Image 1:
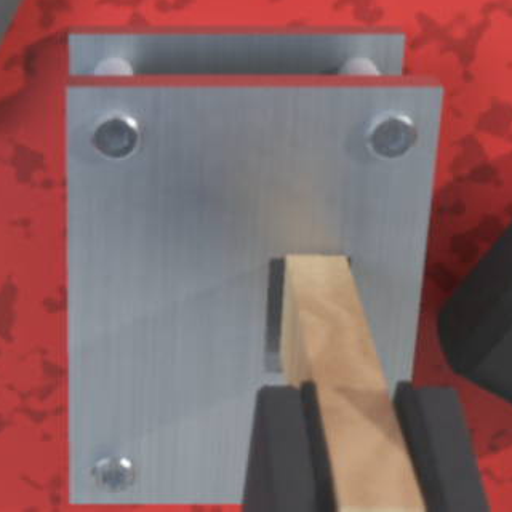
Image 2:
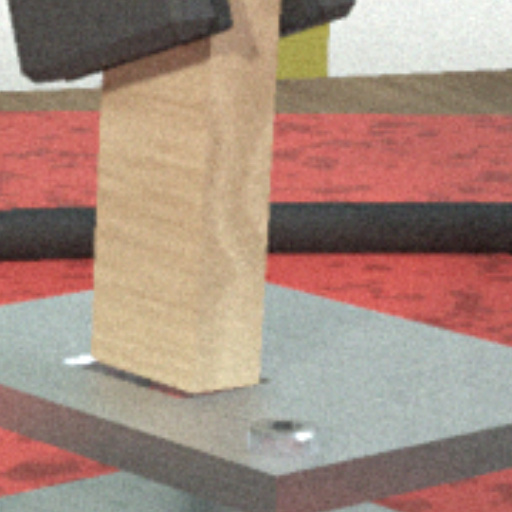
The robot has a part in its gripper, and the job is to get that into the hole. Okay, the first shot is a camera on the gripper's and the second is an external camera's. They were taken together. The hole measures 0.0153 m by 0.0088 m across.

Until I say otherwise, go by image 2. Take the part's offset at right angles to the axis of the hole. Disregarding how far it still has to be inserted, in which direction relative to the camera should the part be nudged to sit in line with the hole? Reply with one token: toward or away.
away

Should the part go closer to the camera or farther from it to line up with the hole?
Farther

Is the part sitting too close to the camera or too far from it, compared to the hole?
Too close

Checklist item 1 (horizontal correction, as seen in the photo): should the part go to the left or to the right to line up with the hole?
Left

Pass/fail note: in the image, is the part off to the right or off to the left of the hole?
Off to the right

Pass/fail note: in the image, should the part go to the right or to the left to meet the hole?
To the left

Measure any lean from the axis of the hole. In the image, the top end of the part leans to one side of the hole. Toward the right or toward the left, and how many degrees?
Toward the right, 2°

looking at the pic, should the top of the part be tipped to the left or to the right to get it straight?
left

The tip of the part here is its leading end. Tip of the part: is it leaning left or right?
Left.
